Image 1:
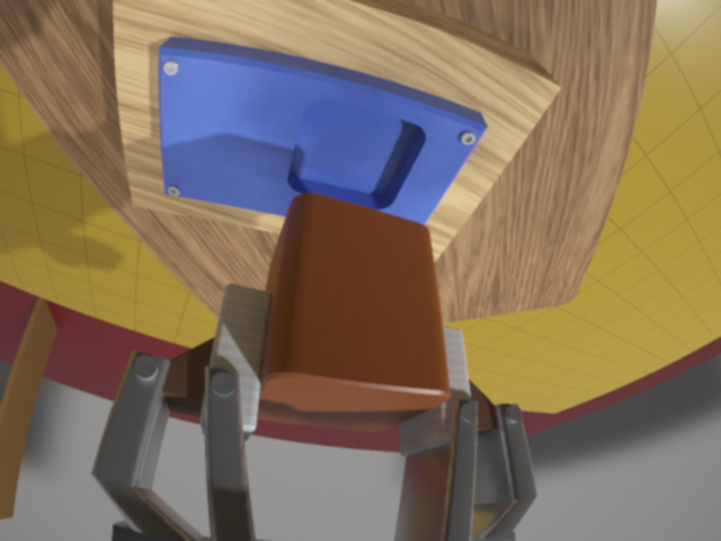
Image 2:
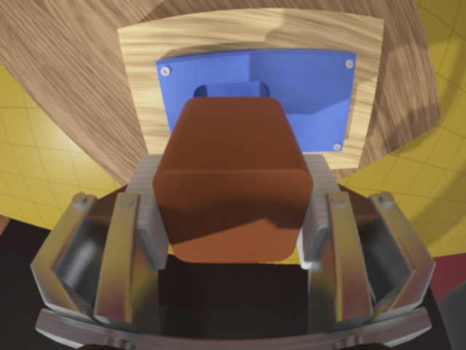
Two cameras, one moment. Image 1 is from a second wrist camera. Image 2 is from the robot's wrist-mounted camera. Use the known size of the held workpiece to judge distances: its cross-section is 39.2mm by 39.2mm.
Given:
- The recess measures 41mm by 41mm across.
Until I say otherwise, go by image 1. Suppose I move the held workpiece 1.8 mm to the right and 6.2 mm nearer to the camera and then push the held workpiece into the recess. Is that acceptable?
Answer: No. Twist the held workpiece 4 deg anticlockwise, as seen from its rear end. Then make that move, and slide it straight in.

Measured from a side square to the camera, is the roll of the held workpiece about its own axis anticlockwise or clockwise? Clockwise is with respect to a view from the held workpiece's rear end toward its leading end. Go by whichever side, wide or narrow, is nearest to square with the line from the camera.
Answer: Clockwise
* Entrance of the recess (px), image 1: (353, 160)
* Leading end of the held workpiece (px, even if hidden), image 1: (344, 251)
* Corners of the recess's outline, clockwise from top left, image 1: (308, 94), (432, 129), (388, 212), (284, 189)
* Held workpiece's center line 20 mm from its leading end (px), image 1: (342, 311)
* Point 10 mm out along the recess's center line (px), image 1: (352, 178)
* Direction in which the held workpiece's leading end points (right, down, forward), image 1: [0.00, -0.81, 0.59]
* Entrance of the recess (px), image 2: (233, 117)
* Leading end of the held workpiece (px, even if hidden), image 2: (232, 139)
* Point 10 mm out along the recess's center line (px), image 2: (233, 125)
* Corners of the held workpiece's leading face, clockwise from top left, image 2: (183, 98), (281, 98), (273, 174), (192, 175)
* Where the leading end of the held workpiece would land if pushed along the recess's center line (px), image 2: (232, 107)
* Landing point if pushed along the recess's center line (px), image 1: (347, 173)
